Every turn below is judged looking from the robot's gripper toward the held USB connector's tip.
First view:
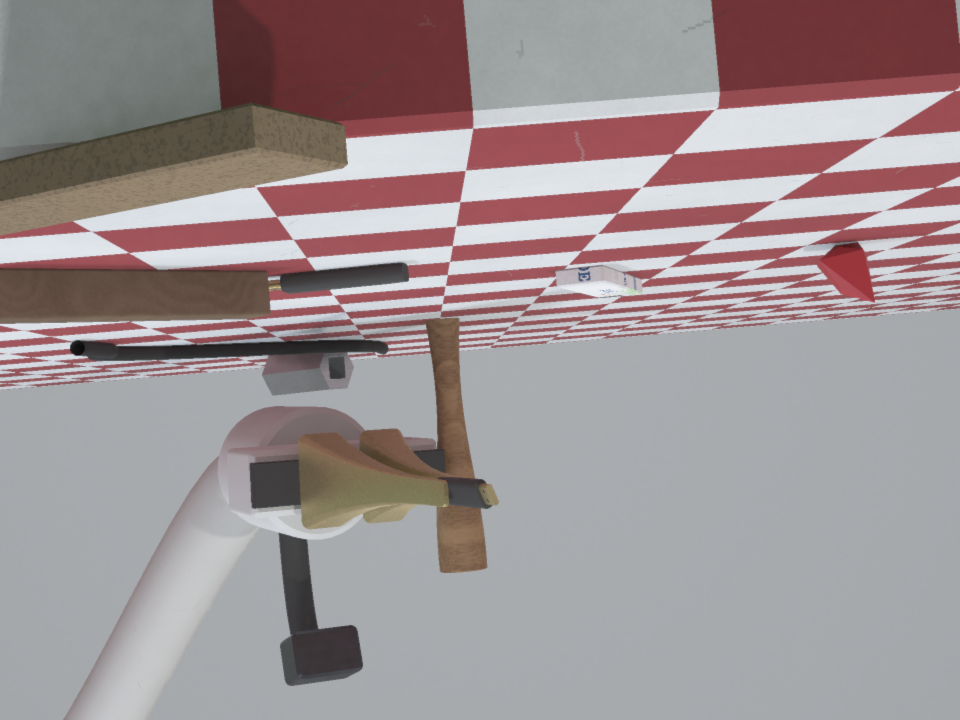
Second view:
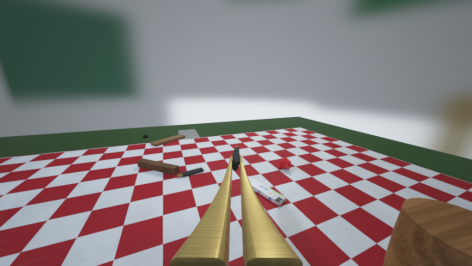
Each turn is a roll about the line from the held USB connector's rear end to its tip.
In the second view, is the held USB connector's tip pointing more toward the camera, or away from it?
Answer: away

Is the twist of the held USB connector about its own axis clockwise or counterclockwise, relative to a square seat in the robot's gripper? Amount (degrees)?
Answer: 23° clockwise
